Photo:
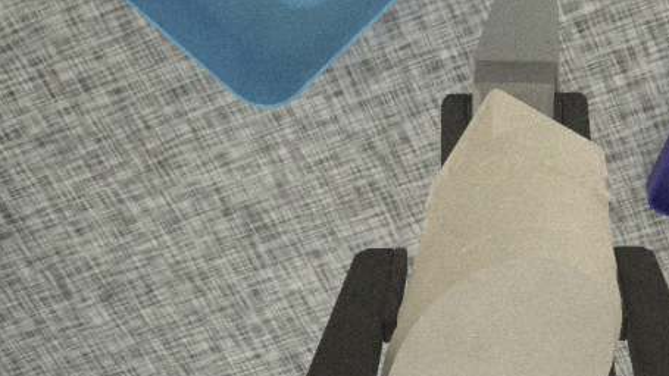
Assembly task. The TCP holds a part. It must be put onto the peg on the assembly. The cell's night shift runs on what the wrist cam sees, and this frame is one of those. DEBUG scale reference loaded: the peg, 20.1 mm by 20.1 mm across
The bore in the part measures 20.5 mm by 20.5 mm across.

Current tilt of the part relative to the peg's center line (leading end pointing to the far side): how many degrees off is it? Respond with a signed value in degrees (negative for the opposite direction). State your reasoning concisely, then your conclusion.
If it were straight, the part would be seen about 23° from end-on
It's seen about 26° from end-on
Its back end leans 26 - 23 = 3° to the far side, so its leading end points to the near side
Answer: -3

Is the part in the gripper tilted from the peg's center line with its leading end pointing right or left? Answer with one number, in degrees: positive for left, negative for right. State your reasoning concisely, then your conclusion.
Leading end at [516, 170]
50 mm back along its center line: [503, 309]
If it were straight, that would be at [503, 298]
The difference has a component of 1.5 px right
At about 6.42 px/mm, that's 1.5 / 6.42 = 0.2 mm
Its back end leans asin(0.2 / 50) = 0° that way
Answer: 0

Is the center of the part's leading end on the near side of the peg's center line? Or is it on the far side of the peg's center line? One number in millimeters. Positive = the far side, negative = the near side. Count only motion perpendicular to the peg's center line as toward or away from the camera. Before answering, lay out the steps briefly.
Leading end at [516, 170], peg at [512, 124]
Gap along the axis ≈ 28.4 mm
Pushed straight on, it lands at [521, 124]
Its miss has a component of 1.1 px to the near side
Scale that way ≈ 3.82 px/mm
Offset = 1.1 / 3.82 = 0.3 mm
Answer: -0.3

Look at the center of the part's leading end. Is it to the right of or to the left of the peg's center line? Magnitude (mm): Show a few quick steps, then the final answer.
Leading end at [516, 170], peg at [512, 124]
Gap along the axis ≈ 28.4 mm
Pushed straight on, it lands at [521, 124]
Its miss has a component of 8.9 px right
Scale that way ≈ 4.04 px/mm
Offset = 8.9 / 4.04 = 2.2 mm
Answer: Right, 2.2 mm

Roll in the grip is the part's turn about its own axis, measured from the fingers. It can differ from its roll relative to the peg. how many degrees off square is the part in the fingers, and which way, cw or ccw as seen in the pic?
31° cw

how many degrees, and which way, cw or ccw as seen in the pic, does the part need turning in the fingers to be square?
31° ccw

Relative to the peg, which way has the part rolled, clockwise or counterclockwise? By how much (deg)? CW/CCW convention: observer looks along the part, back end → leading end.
Clockwise, 31 degrees

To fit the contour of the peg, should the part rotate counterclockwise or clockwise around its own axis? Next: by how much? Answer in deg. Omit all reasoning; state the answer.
Counterclockwise, 31 degrees
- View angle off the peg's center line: 20 degrees
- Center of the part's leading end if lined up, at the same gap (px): [506, 170]
